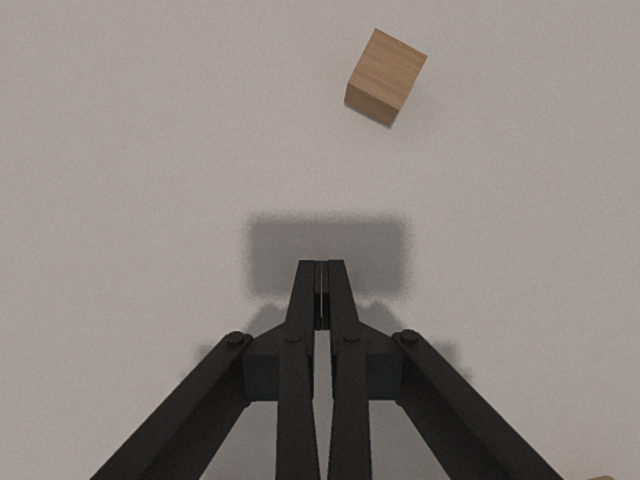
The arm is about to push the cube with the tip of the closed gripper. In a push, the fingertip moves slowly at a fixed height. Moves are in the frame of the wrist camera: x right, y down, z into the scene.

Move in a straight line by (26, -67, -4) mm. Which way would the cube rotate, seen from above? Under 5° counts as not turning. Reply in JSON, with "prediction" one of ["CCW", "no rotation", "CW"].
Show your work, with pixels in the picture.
The push goes from (321, 277) to (388, 109).
In the picture, it goes mostly up.
The center of mass is at (382, 81).
The push's line passes right of the center of mass.
Pushing up, right of the center of mass, turns it counterclockwise.
Answer: {"prediction": "CCW"}

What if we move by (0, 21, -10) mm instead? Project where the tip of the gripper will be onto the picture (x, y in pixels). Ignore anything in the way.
(321, 336)

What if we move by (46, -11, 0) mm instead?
(434, 249)
